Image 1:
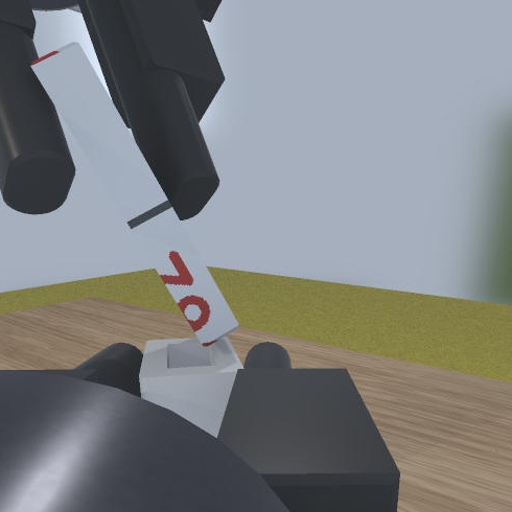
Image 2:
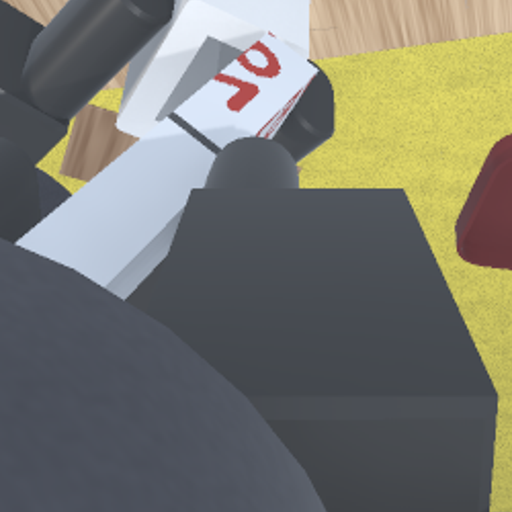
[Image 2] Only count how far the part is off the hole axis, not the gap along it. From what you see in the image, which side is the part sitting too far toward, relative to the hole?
The right
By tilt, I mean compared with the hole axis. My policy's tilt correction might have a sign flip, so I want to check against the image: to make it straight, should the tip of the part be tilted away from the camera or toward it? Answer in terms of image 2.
The tip should be tilted toward the camera.
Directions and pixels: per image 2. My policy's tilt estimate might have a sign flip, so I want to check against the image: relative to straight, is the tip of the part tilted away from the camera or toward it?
The tip is tilted away from the camera.
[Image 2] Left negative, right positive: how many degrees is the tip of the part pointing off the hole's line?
25°
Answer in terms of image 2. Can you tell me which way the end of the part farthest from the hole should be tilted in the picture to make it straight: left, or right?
Right
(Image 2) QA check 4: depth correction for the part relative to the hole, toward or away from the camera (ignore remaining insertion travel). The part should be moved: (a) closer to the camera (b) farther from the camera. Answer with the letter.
b
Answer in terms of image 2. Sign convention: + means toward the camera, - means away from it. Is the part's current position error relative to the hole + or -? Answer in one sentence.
The error is +.
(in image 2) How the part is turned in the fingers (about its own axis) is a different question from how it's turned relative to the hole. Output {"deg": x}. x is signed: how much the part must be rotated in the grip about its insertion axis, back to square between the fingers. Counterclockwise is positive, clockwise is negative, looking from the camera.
{"deg": 30}
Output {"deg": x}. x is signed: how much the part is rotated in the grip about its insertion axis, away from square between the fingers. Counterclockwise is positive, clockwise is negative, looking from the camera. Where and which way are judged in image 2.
{"deg": -30}
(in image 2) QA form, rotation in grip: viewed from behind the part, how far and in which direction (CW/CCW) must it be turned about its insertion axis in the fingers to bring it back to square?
30° CCW
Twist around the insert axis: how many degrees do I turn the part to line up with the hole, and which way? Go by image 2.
3°, clockwise
